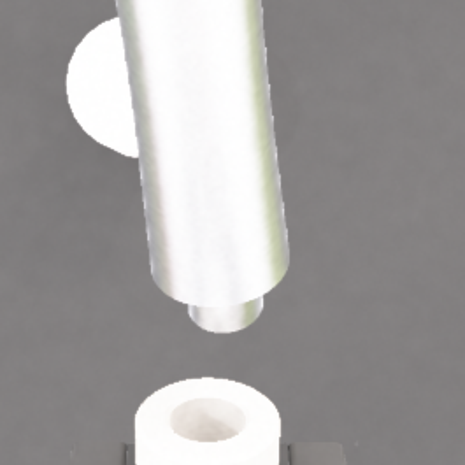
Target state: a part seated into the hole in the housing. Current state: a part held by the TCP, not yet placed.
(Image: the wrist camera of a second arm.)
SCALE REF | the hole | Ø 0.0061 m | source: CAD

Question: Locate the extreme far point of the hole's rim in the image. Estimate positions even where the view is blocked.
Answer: (207, 394)
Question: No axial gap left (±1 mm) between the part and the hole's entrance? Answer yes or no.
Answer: No
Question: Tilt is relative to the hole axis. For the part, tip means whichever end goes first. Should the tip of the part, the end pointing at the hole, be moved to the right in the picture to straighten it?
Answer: No
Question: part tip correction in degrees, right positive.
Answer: -6
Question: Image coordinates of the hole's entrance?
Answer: (207, 416)
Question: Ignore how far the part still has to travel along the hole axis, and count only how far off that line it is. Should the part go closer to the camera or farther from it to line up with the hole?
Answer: Closer
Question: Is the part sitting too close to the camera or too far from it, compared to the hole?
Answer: Too far
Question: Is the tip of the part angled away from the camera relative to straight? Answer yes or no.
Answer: yes
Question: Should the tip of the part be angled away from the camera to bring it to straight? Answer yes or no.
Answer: no
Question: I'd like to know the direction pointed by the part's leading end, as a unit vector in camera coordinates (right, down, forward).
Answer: [0.10, 0.79, 0.60]
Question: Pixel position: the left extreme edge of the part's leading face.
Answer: (188, 310)
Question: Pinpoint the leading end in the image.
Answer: (225, 308)
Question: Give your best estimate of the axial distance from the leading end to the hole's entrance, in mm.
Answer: 8.2
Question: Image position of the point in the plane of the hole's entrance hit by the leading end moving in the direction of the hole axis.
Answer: (225, 396)
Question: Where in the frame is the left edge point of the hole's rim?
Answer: (168, 416)
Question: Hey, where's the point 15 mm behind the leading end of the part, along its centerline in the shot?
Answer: (206, 147)
